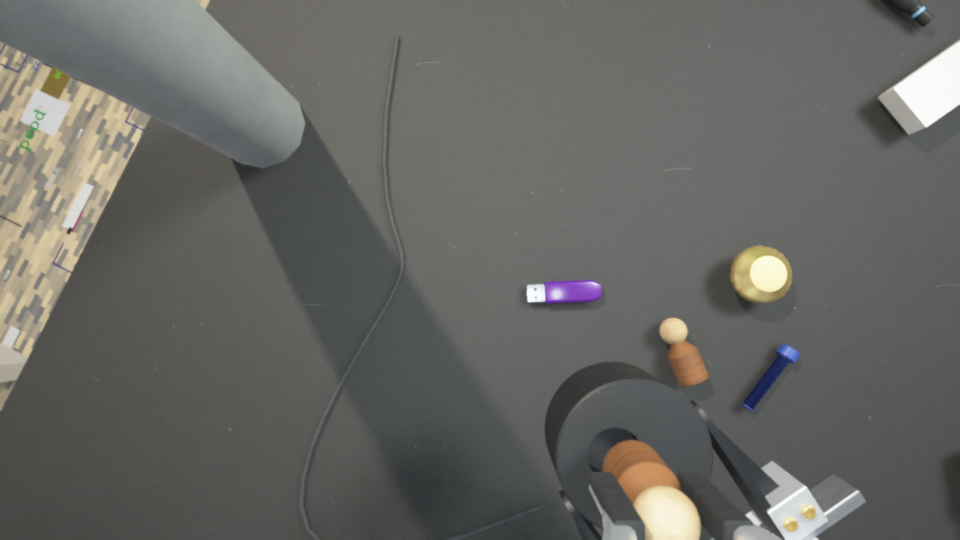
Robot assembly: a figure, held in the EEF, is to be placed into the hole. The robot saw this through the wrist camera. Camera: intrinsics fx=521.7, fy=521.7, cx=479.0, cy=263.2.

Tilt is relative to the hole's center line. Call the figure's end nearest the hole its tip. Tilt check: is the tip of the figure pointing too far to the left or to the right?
right

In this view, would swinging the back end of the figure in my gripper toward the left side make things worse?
Yes

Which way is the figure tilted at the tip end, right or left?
Right

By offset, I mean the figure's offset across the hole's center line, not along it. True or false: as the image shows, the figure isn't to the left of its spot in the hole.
True

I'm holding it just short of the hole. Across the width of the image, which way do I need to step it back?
To the left.
